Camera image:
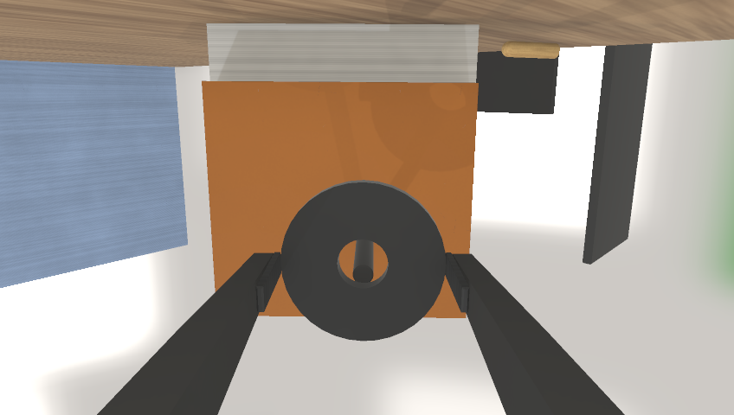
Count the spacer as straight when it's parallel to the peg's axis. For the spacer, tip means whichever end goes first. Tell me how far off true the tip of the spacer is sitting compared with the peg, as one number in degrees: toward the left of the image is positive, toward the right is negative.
-2°

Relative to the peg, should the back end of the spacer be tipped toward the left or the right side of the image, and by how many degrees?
Toward the right side, 2 degrees

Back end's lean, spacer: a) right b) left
b

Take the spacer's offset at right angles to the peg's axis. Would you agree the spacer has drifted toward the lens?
Yes
